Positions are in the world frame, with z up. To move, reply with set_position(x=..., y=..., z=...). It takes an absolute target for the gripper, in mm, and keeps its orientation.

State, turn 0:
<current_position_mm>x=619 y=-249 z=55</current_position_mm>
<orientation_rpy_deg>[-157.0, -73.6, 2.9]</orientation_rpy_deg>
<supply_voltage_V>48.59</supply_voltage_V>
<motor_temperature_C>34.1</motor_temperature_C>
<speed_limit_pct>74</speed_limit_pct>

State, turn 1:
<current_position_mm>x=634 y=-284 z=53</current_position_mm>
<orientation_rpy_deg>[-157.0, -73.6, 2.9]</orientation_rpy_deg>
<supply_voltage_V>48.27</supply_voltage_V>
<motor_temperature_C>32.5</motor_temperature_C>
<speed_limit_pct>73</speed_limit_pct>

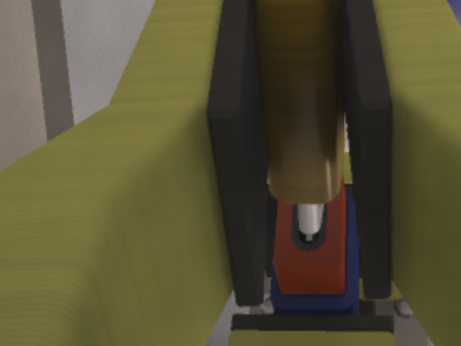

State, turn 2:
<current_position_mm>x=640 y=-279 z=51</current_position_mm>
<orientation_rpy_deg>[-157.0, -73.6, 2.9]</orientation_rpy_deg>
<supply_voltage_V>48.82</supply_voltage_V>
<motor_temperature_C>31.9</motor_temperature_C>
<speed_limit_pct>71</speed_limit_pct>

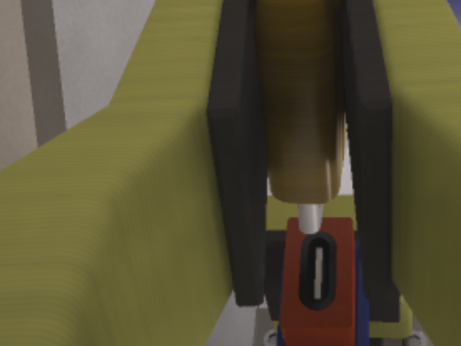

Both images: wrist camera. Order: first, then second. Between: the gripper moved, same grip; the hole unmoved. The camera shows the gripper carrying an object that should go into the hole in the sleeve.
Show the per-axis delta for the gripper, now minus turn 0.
x=21 y=-30 z=-4
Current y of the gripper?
-279 mm
